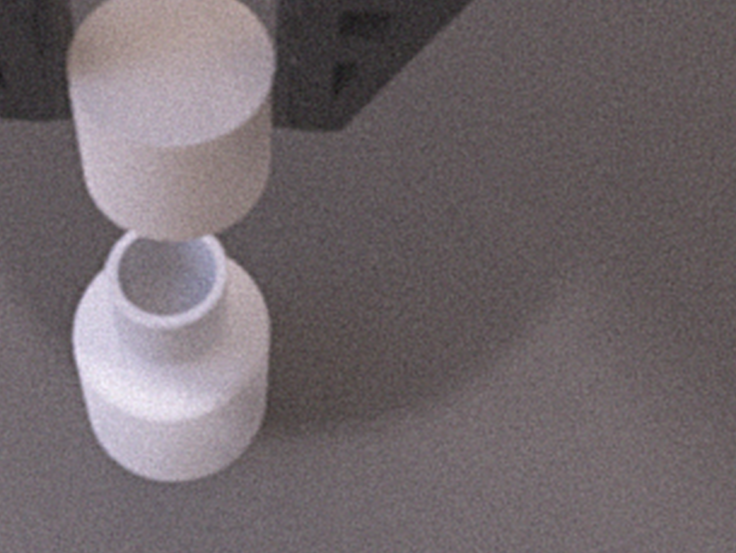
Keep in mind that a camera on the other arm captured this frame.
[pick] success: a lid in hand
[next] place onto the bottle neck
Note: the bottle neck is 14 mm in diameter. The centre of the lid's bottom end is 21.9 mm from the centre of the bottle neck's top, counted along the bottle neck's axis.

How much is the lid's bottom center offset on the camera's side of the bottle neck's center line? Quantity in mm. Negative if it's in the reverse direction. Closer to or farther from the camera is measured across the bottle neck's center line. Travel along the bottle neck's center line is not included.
-0.6
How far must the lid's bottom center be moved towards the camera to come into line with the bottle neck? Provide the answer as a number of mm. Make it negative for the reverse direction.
0.6
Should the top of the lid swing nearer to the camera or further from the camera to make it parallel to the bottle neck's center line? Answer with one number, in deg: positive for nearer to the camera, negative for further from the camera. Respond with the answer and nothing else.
0
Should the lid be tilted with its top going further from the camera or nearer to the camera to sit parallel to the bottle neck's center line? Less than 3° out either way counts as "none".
none
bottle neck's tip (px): [166, 270]
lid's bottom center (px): [177, 161]
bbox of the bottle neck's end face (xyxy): [105, 217, 228, 326]
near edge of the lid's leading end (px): [183, 242]
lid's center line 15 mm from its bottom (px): [171, 73]
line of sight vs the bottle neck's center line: 28°
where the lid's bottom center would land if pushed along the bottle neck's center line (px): [183, 264]
